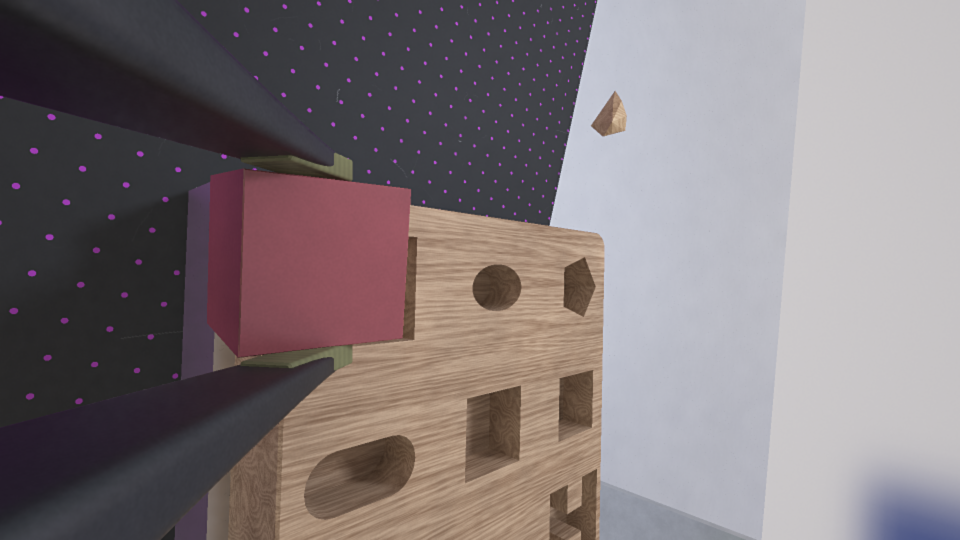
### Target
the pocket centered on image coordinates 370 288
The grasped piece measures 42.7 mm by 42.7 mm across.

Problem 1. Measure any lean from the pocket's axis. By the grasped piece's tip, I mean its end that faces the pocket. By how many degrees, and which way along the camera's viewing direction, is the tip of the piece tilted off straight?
5° away from the camera

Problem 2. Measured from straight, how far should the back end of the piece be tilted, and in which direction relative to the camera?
5°, away from the camera

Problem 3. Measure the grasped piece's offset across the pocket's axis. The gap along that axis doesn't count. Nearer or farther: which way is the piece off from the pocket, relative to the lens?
Nearer

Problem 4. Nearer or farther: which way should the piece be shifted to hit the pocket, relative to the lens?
Farther

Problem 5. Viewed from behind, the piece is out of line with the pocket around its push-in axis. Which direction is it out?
Counterclockwise

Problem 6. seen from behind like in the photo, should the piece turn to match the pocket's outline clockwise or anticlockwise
clockwise

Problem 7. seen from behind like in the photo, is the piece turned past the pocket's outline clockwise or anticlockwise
anticlockwise

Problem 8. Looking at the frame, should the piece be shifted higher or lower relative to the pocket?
Lower

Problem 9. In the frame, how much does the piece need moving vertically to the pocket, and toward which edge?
12.0 mm, toward the bottom edge

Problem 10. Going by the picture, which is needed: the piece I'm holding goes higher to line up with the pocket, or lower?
lower

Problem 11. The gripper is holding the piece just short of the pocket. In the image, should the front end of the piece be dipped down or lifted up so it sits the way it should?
down
